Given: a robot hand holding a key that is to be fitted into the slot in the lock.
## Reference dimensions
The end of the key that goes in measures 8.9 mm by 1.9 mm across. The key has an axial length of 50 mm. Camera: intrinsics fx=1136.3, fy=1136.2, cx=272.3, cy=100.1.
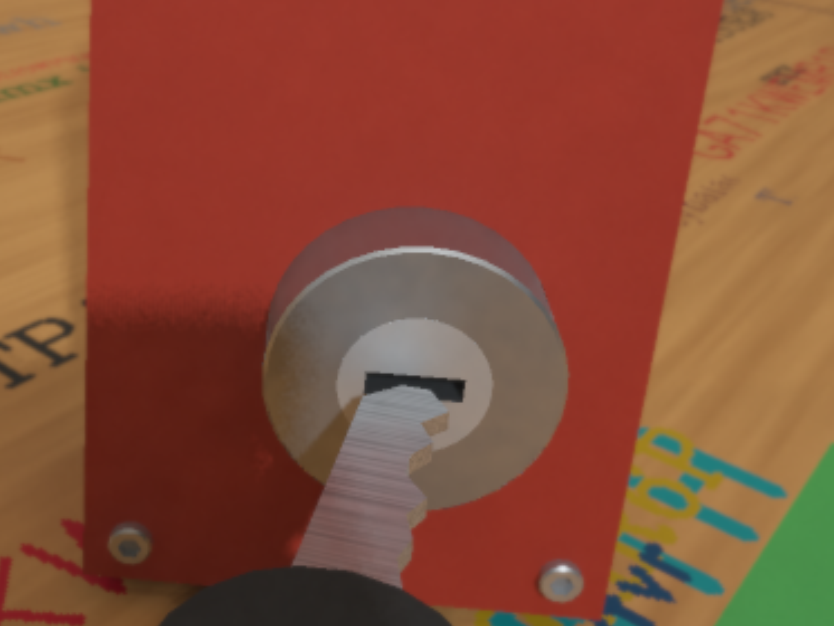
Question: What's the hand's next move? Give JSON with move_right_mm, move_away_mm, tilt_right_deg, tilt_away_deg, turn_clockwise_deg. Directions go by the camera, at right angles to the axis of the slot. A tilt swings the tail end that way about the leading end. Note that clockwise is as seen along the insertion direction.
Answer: {"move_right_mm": 0.0, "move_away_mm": 0.1, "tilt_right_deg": 14, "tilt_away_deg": 3, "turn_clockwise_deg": 3}
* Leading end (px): (415, 396)
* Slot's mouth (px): (414, 386)
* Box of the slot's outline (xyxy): [363, 371, 465, 402]
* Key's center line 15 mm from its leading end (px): (383, 492)
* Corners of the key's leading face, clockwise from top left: (401, 385), (430, 390), (428, 407), (401, 402)
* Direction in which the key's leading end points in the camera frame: [0.29, -0.29, 0.91]
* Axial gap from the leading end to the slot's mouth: 1.7 mm
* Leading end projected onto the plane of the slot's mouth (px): (414, 386)
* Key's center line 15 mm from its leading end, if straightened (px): (428, 499)
